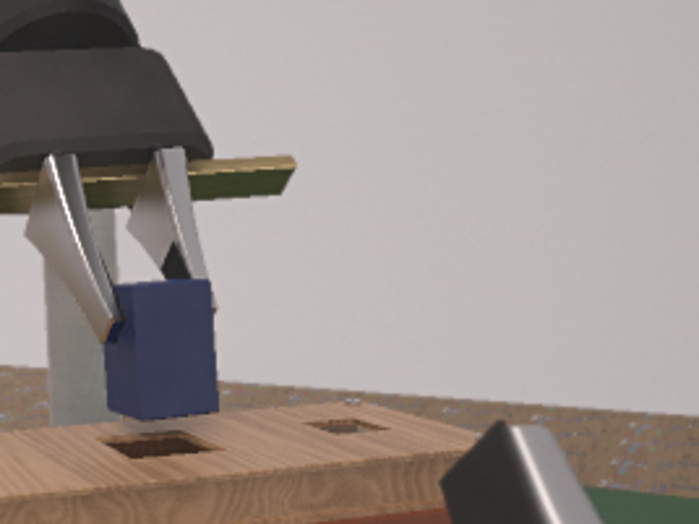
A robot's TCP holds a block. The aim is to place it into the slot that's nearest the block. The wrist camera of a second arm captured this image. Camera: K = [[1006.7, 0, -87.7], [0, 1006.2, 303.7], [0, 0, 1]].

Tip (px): (162, 412)
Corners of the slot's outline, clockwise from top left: (98, 438), (178, 431), (220, 449), (134, 457)
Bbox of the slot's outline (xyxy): [98, 431, 220, 457]
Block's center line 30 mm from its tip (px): (155, 309)
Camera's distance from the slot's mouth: 29.0 cm
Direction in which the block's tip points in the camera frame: [0.08, 1.00, 0.05]
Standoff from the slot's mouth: 5.6 mm
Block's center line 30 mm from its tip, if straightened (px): (159, 310)
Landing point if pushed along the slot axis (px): (162, 431)
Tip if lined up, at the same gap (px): (157, 423)

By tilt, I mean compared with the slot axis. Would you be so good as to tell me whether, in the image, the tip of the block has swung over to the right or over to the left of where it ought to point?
It has swung 3° over to the right.

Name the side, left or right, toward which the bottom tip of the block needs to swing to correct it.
left

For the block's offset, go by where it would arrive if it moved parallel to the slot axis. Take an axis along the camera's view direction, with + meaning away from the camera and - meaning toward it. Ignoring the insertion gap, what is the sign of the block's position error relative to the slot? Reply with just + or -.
+

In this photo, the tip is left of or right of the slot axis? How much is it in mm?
Right, 1.4 mm

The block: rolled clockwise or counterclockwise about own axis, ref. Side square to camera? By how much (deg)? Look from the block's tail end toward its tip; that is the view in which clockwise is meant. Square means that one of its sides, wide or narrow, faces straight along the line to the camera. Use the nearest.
Counterclockwise, 25 deg
